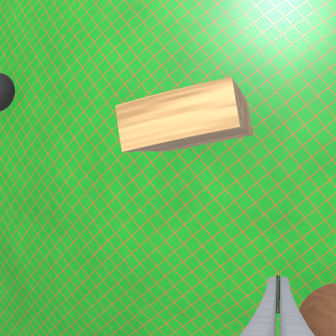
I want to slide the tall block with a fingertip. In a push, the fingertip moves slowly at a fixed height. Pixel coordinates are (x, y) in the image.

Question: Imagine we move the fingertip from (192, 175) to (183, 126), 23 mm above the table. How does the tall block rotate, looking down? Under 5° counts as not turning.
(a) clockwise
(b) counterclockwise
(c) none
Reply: a

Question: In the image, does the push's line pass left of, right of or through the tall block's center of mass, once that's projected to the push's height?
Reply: Left of it

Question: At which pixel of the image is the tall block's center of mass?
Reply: (194, 121)
